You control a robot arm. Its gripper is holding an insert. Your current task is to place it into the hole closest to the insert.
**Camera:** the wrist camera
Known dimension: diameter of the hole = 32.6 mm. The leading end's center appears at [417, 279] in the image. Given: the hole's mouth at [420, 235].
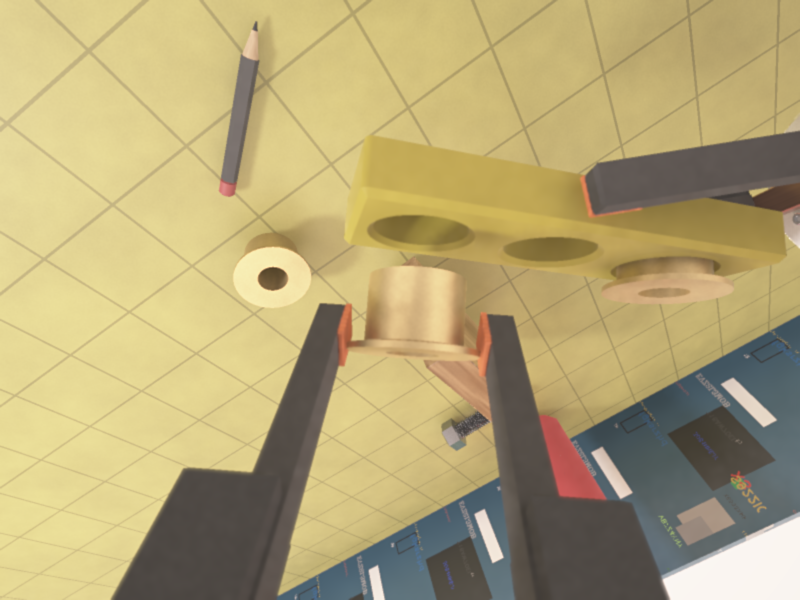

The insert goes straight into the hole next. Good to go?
Yes. It's lined up and straight, so slide it straight in.
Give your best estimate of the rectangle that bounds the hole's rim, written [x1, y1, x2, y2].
[372, 217, 469, 250]
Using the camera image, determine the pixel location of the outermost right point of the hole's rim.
[469, 238]
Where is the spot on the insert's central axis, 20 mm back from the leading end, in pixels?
[413, 339]
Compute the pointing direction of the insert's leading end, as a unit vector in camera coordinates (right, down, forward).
[0.07, -0.98, 0.19]
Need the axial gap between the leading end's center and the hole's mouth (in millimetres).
15.3 mm
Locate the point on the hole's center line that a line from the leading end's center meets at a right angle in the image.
[417, 279]
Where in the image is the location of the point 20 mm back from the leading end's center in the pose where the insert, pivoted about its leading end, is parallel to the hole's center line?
[413, 339]
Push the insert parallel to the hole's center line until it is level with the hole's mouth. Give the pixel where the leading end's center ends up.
[420, 235]
